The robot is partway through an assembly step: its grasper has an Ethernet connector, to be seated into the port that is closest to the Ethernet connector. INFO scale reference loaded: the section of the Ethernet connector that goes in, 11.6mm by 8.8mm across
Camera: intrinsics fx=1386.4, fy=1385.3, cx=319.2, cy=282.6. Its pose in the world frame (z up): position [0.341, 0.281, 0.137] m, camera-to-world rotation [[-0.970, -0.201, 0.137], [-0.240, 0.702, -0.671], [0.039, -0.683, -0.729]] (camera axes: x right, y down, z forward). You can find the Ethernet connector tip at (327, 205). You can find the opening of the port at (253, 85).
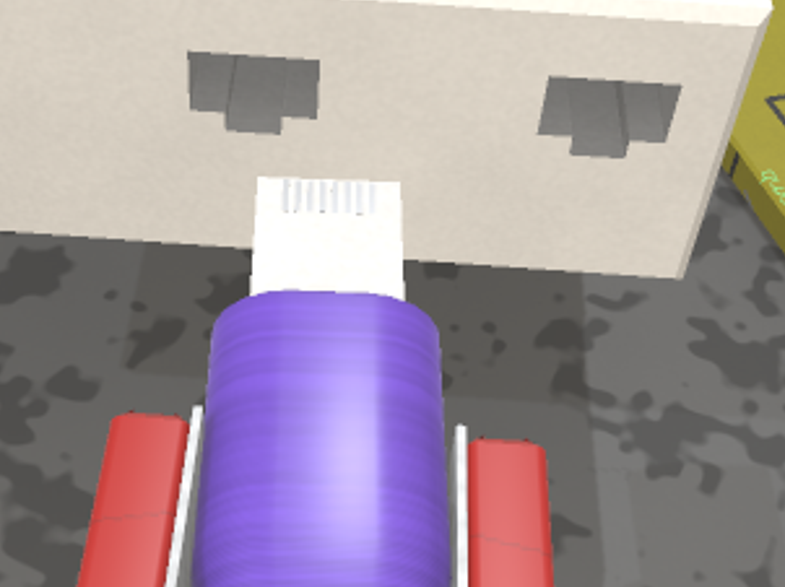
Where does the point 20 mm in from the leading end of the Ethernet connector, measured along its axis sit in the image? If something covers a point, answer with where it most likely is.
(324, 399)
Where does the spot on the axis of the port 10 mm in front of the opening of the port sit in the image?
(242, 159)
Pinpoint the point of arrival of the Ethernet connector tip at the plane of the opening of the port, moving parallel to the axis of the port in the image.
(337, 91)
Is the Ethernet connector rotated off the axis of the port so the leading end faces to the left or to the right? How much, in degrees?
3 degrees left
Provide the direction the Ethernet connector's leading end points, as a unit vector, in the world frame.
[0.23, -0.97, 0.03]
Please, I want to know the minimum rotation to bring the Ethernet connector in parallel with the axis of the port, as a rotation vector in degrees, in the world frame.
[2, 0, -3]
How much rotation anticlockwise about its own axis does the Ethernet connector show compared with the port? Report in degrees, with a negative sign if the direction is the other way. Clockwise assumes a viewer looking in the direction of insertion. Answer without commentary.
0
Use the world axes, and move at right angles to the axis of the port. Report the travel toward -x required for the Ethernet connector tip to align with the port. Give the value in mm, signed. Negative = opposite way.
-7
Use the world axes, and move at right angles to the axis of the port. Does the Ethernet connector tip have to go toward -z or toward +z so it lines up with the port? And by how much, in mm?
0 mm
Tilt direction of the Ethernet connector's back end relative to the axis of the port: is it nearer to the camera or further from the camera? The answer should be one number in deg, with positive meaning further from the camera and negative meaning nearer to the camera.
2
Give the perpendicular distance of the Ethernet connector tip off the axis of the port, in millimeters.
8
